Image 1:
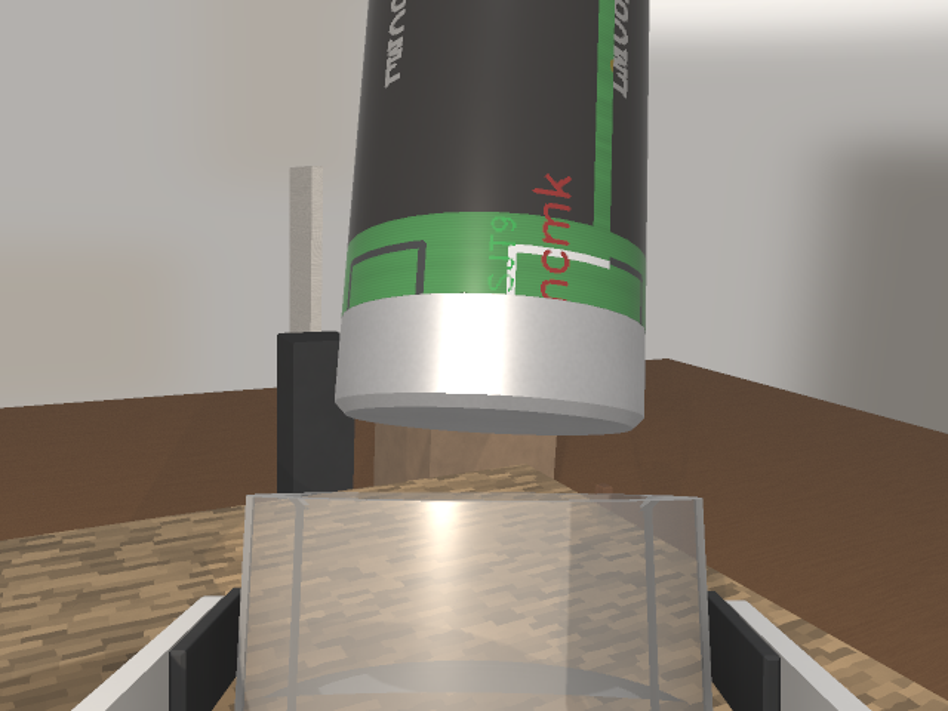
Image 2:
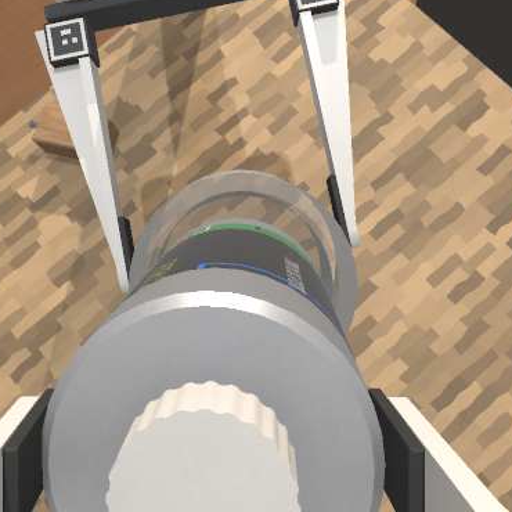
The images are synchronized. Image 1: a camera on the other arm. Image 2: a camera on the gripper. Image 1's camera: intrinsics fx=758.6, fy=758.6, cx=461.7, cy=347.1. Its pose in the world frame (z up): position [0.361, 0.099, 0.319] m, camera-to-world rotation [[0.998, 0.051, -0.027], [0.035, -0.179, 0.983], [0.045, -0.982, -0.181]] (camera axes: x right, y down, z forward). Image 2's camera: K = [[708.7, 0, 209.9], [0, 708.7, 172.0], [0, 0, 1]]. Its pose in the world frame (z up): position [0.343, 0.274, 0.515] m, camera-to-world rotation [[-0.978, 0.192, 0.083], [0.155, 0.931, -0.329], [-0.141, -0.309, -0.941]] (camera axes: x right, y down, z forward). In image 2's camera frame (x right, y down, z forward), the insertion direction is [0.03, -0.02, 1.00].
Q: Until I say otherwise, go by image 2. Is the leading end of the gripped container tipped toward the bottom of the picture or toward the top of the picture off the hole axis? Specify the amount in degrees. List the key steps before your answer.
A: Leading end at (237, 304)
50 mm back along its center line: (229, 347)
If it were straight, that would be at (238, 344)
The difference has a component of 3.3 px toward the bottom of the picture
At about 3.8 px/mm, that's 3.3 / 3.8 = 0.9 mm
Its tail end leans asin(0.9 / 50) = 1° that way, so its leading end points toward the top of the picture
So: Up, 1°
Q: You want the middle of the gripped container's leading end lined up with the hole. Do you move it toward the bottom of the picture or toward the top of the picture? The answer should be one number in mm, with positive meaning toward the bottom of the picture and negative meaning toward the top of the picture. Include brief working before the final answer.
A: Leading end at (237, 304), hole at (242, 286)
Gap along the axis ≈ 13.4 mm
Pushed straight in, it lands at (236, 295)
Its miss has a component of 9.2 px toward the bottom of the picture
Scale that way ≈ 2.84 px/mm
Offset = 9.2 / 2.84 = 3.2 mm
So: -3.2
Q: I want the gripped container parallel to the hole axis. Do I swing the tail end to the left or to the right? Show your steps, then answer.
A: Leading end at (237, 304)
50 mm back along its center line: (229, 347)
If it were straight, that would be at (238, 344)
The difference has a component of 9.0 px to the left
At about 3.83 px/mm, that's 9.0 / 3.83 = 2.3 mm
Its tail end leans asin(2.3 / 50) = 3° that way, so its leading end points to the right
So: Right
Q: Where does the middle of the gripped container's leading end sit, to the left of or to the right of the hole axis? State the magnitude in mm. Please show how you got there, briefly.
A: Leading end at (237, 304), hole at (242, 286)
Gap along the axis ≈ 13.4 mm
Pushed straight in, it lands at (236, 295)
Its miss has a component of 5.9 px to the left
Scale that way ≈ 2.85 px/mm
Offset = 5.9 / 2.85 = 2.1 mm
So: Left, 2.1 mm
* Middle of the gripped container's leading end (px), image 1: (487, 423)
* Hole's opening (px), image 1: (473, 495)
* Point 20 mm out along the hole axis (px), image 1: (473, 387)
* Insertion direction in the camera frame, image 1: [-0.01, 0.98, -0.17]
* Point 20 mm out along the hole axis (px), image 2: (243, 298)
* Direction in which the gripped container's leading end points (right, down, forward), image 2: [0.08, -0.04, 1.00]
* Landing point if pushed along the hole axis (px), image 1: (487, 495)
